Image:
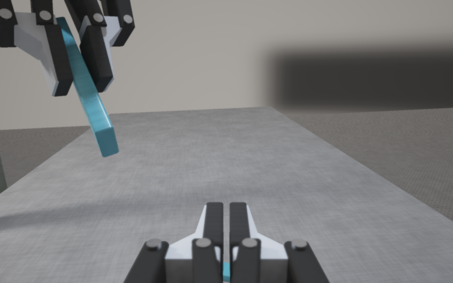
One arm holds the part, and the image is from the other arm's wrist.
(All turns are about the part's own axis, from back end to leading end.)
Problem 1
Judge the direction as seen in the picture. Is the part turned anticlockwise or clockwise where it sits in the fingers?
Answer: Anticlockwise
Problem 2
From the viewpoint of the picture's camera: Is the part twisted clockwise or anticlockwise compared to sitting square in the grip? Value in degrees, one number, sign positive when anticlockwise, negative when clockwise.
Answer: 14.9
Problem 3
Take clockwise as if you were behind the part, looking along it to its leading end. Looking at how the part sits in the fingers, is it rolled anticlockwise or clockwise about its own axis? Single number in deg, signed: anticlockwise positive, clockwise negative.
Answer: -14.9
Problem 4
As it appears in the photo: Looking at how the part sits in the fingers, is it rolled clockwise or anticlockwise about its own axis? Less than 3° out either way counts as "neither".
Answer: Anticlockwise
